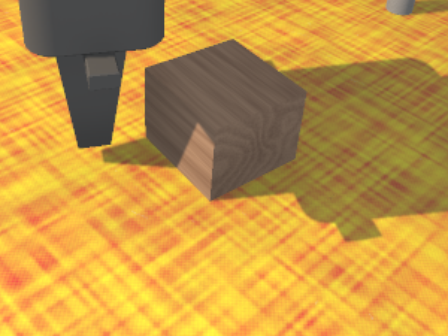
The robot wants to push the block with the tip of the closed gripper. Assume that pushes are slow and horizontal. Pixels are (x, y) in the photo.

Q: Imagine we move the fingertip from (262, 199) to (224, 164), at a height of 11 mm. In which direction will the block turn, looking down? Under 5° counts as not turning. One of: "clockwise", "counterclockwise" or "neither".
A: clockwise
